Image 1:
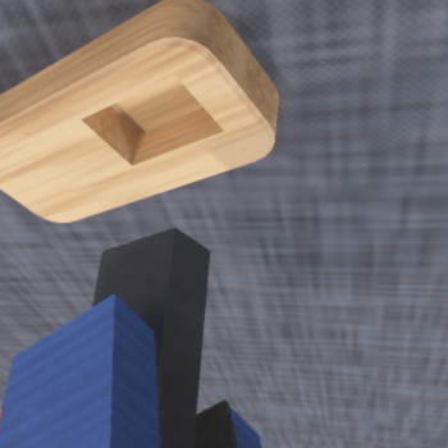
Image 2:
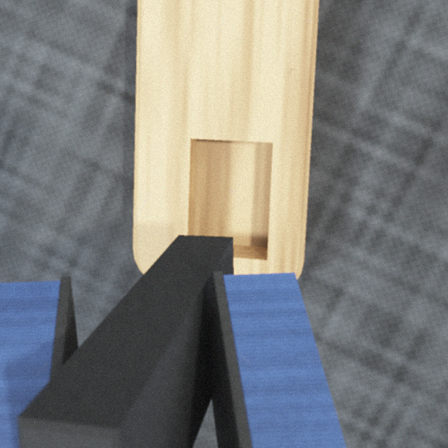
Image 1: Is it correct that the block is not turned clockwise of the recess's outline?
Yes
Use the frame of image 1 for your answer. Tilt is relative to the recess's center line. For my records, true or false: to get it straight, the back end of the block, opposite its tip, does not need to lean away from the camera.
True
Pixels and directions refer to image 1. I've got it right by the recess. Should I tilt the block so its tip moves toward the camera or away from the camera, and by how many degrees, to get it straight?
Tip away from the camera, 2.7°
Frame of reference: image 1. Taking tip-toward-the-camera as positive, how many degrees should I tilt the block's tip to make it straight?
-2.7 degrees
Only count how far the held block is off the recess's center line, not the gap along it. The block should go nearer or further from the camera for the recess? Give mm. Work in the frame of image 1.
Further, 5.1 mm.
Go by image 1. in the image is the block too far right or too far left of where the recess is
too far right
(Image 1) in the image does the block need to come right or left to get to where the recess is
left
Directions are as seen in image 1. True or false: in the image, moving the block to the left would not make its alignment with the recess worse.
True
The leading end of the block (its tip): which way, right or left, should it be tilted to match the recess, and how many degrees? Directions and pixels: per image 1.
Right, 3.2°
